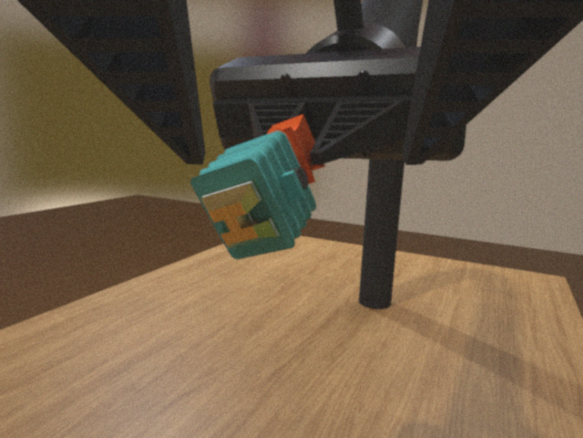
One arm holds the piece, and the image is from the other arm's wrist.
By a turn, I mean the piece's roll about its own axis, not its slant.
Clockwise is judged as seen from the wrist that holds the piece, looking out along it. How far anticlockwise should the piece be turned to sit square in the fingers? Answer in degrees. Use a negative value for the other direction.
18.6

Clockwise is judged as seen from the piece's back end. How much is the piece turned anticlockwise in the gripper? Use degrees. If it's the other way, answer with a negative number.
-18.6

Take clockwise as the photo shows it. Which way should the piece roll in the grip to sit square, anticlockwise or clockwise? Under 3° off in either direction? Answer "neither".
Clockwise

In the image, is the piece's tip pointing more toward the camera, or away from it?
Toward

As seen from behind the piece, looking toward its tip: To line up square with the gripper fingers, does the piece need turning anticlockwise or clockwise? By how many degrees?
Anticlockwise, 18.6°
